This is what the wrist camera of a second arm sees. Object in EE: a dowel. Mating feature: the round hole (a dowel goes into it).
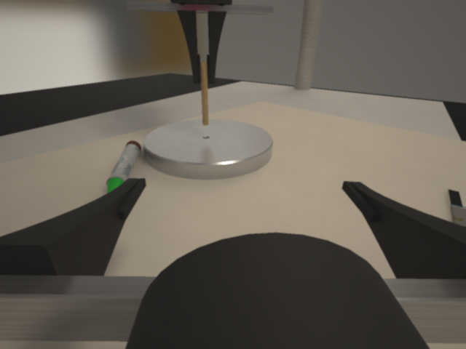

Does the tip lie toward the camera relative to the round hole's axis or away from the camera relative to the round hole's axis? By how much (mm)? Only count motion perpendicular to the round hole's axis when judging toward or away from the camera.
Can't tell exactly from this view: somewhere between 4.0 mm toward and 11.0 mm away. I'd look again from closer, or from another side.
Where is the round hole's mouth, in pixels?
(206, 137)
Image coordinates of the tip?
(205, 124)
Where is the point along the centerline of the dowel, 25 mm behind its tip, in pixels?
(204, 101)
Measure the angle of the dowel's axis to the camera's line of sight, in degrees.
73°
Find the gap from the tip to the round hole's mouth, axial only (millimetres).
14.9 mm
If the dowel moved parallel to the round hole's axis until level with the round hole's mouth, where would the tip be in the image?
(206, 137)
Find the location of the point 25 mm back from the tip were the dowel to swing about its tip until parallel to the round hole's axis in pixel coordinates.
(204, 101)
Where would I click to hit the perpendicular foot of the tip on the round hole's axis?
(205, 124)
